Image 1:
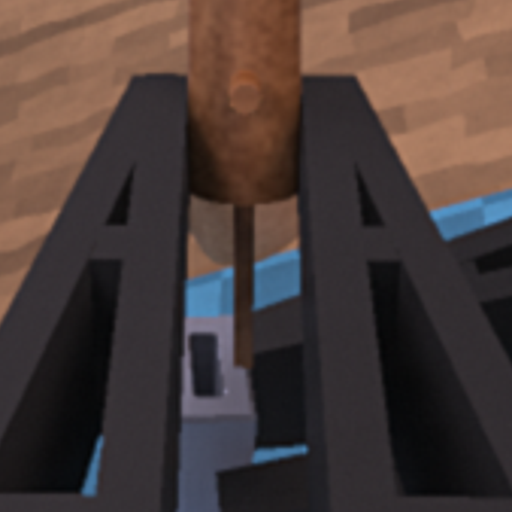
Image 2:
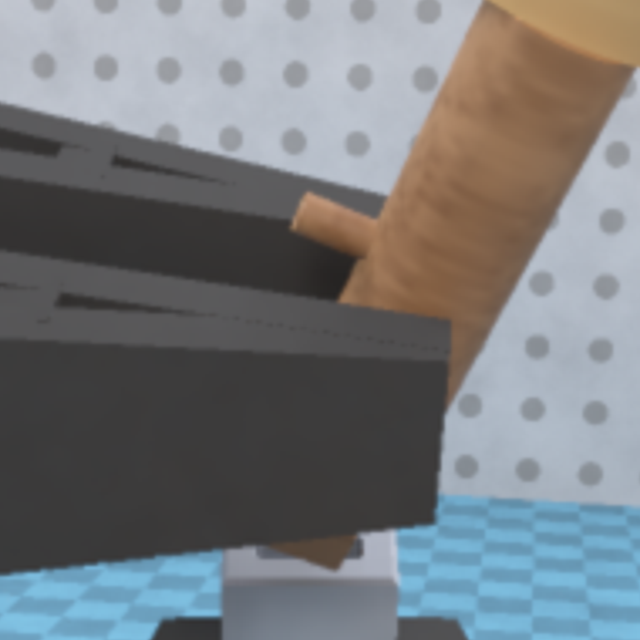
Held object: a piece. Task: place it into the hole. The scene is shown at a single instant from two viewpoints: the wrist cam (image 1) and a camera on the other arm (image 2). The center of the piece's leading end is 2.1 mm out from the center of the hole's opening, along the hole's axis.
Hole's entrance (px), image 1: [205, 364]
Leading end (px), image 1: [243, 352]
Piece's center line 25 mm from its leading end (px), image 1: [244, 32]
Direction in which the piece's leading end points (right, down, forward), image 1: [0.00, 0.98, 0.20]
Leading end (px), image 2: [294, 550]
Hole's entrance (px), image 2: [309, 547]
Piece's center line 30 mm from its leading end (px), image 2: [502, 144]
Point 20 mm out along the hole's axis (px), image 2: [310, 282]
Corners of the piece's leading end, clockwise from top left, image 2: [250, 526], [339, 559], [338, 573], [247, 540]
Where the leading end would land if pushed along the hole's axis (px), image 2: [294, 574]
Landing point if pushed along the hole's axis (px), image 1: [241, 372]

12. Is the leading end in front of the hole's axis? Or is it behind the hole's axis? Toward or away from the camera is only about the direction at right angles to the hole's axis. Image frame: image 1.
In front

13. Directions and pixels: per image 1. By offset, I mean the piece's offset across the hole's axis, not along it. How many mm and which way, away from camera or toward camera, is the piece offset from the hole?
1 mm toward the camera.

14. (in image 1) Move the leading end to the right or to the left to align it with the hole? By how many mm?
Left, 3 mm

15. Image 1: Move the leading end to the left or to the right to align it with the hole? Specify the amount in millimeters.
Left, 3 mm

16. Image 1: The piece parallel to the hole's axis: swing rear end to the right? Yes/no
Yes

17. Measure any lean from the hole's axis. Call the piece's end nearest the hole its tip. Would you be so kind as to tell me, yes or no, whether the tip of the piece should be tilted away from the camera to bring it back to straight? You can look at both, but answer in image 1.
Yes

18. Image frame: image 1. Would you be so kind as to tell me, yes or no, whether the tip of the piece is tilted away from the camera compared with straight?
No

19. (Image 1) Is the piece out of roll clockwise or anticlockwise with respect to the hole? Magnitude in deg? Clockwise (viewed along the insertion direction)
Clockwise, 5°

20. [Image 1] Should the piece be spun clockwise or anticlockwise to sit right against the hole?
anticlockwise

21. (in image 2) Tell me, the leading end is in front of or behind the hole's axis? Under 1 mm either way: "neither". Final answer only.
In front
